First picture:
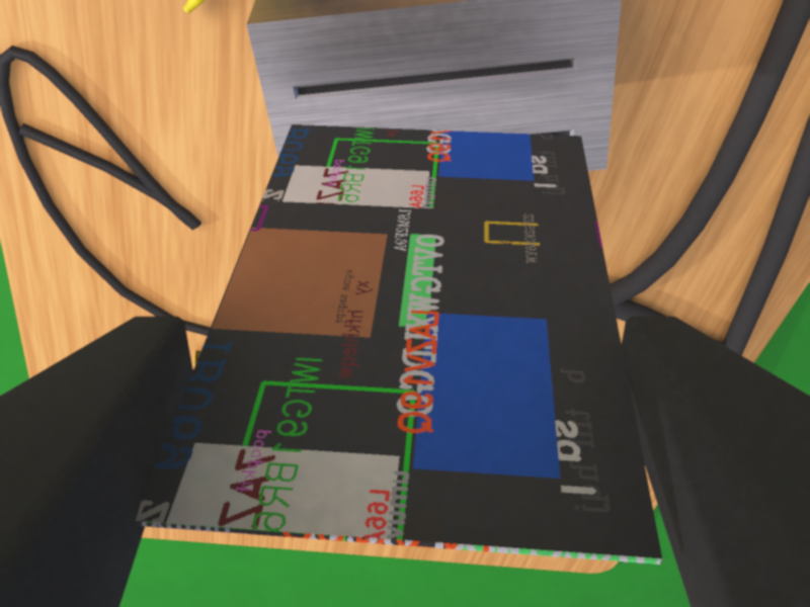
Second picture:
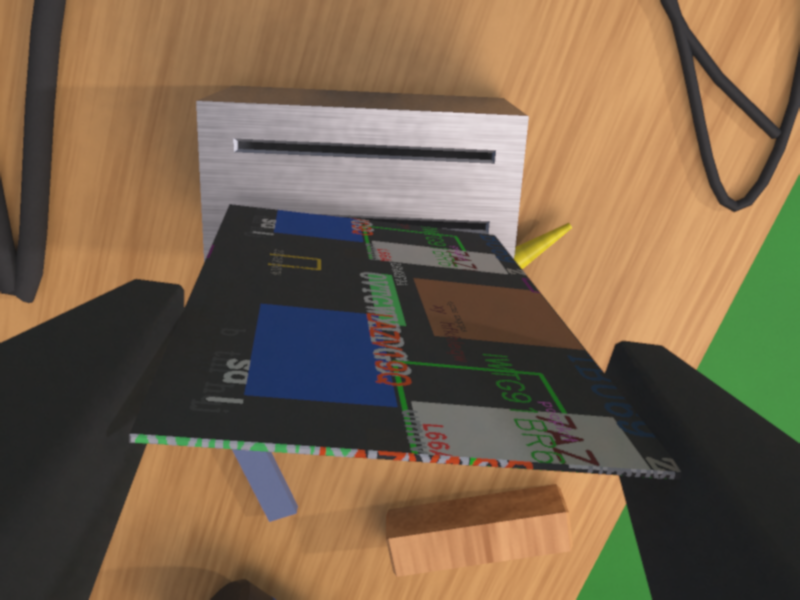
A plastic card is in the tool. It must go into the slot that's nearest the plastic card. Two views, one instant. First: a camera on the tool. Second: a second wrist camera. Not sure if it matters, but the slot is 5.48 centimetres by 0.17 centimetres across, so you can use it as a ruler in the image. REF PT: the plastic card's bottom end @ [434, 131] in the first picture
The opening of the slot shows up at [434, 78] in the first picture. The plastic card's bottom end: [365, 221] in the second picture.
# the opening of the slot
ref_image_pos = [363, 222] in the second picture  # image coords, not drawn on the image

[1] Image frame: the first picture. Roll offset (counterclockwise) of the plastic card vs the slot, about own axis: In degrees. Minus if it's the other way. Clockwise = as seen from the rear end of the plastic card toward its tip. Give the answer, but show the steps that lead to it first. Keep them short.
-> Across its tip, its midline runs from [299, 126] to [573, 137]
Matched to the slot, that would run from [301, 138] to [574, 124]
So it's rolled about 6° clockwise
So: -6
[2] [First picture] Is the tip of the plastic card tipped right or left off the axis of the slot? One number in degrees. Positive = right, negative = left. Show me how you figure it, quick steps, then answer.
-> Tip at [434, 131]
50 mm back along its center line: [416, 309]
If it were straight, that would be at [452, 308]
The difference has a component of 35.6 px left
At about 7.29 px/mm, that's 35.6 / 7.29 = 4.9 mm
Its rear end leans asin(4.9 / 50) = 6° that way, so its tip points right
So: 6
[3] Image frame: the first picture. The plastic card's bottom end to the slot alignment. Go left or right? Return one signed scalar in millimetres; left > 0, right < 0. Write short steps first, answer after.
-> Tip at [434, 131], slot at [434, 78]
Gap along the axis ≈ 14.1 mm
Pushed straight in, it lands at [431, 97]
Its miss has a component of 4.8 px left
Scale that way ≈ 5.04 px/mm
Offset = 4.8 / 5.04 = 1.0 mm
So: -1.0
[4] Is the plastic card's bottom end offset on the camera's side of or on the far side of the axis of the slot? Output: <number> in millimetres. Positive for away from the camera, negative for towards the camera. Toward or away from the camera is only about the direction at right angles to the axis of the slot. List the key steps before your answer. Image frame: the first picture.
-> The first picture: tip at [434, 131], slot at [434, 78]
The second picture: tip at [365, 221], slot at [363, 222]
Let g be the gap along the axis, d the offset away from the first picture's camera, and s the offset to the right in the first picture
s ≈ -1.0 mm
In the first picture it looks 9.4 mm out along the axis: 0.42 g + 0.91 d + 0.01 s = 9.4
In the second picture it looks -0.2 mm out along the axis: 0.26 g - 0.96 d + 0.13 s = -0.2
Solving: g = 14.0 mm, d = 3.9 mm
So: 3.9
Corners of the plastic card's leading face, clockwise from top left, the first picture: [299, 124], [573, 135], [573, 139], [299, 128]
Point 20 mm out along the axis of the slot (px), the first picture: [439, 127]
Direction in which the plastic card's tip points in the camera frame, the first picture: [0.08, -0.66, 0.75]
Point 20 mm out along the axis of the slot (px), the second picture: [359, 248]
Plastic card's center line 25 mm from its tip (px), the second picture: [374, 260]
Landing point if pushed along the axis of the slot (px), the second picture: [367, 205]
